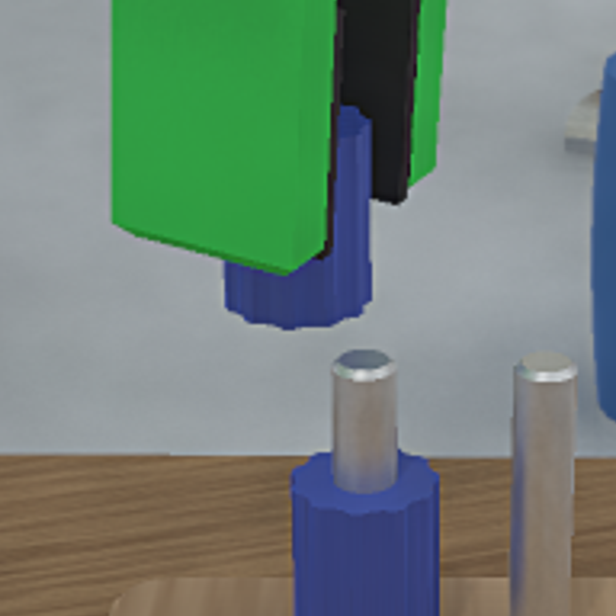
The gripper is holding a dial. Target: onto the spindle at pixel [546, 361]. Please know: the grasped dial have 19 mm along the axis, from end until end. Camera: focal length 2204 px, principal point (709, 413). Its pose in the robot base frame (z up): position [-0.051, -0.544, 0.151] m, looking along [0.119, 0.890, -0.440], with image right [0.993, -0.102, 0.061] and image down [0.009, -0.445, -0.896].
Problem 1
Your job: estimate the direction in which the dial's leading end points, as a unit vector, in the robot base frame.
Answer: [0.00, 0.00, -1.00]
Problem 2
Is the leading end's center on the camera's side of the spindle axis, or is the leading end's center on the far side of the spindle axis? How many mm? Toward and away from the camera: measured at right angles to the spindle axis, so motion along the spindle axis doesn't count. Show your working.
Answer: Leading end at (298, 300), spindle at (546, 361)
Gap along the axis ≈ 0.2 mm
Pushed straight on, it lands at (298, 301)
Its miss has a component of 58.4 px away from the camera
Scale that way ≈ 4.08 px/mm
Offset = 58.4 / 4.08 = 14.3 mm
So: far side, 14.3 mm
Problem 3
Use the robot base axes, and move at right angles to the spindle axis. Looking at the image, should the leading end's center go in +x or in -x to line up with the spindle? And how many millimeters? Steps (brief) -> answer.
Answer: Move right ≈ 24.8 mm, along [1.00, 0.01, 0.00]
Move away from the camera ≈ -14.3 mm, along [-0.01, 1.00, 0.00]
x: 24.8 × 1.0 + -14.3 × -0.01 = 24.9 mm
So: +x, 24.9 mm
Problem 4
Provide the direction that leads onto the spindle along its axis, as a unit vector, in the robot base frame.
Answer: [0.00, 0.00, -1.00]
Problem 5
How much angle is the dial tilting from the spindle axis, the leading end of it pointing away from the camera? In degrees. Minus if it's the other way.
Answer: 0
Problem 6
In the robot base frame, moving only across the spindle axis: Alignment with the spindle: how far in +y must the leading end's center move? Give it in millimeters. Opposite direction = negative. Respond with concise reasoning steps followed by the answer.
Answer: Move right ≈ 24.8 mm, along [1.00, 0.01, 0.00]
Move away from the camera ≈ -14.3 mm, along [-0.01, 1.00, 0.00]
y: 24.8 × 0.01 + -14.3 × 1.0 = -14.1 mm
So: -14.1
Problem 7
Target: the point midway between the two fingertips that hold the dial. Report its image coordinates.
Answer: (280, 209)
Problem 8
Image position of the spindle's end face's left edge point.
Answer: (521, 361)
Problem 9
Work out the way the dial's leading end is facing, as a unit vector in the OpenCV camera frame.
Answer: [-0.06, 0.90, 0.44]
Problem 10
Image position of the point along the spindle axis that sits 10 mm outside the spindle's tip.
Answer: (549, 268)
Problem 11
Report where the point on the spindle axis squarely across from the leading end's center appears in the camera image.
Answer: (546, 360)
